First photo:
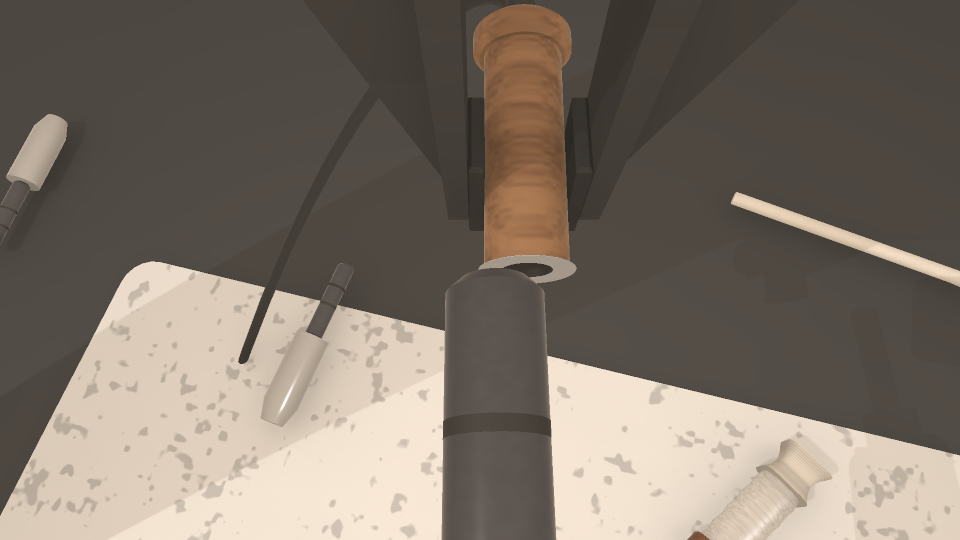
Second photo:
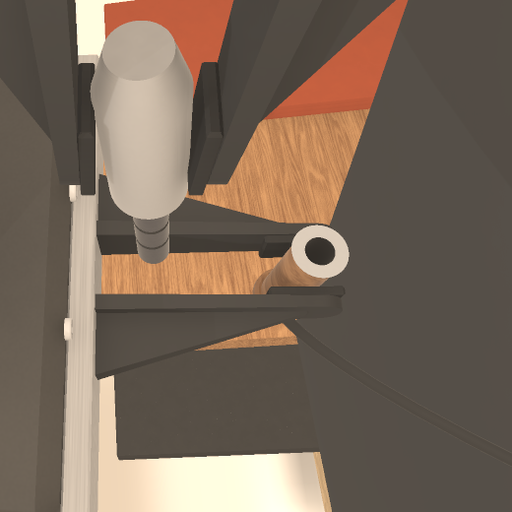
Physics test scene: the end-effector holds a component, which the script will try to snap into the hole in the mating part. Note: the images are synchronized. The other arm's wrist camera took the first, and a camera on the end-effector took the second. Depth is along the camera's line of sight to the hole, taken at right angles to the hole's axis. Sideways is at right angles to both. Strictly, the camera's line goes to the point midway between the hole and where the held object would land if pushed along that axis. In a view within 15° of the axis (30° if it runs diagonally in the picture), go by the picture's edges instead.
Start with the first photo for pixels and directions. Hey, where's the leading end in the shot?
(494, 281)
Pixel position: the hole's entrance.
(527, 270)
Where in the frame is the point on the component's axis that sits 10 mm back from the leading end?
(497, 439)
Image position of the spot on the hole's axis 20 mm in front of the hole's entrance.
(530, 433)
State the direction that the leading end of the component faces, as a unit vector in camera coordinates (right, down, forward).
[-0.01, -0.92, 0.39]
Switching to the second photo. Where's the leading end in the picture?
(153, 250)
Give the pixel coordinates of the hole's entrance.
(320, 251)
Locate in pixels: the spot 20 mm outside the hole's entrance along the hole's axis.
(354, 214)
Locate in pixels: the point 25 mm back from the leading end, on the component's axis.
(149, 197)
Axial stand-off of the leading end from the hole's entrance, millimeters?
12 mm
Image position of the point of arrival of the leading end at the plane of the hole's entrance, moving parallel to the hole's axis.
(149, 269)
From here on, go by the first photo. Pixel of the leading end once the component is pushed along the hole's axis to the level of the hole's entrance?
(493, 115)
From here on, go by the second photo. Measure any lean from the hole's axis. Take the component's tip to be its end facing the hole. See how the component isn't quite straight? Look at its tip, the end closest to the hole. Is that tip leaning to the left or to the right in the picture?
Right
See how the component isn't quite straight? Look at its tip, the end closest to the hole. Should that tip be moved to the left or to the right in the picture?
Left
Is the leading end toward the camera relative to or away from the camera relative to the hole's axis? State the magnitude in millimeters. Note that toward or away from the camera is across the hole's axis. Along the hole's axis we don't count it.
24 mm toward
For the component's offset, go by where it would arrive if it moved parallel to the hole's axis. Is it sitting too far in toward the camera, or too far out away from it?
Too far in toward the camera
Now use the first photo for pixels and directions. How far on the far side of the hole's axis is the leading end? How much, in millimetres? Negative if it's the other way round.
-38
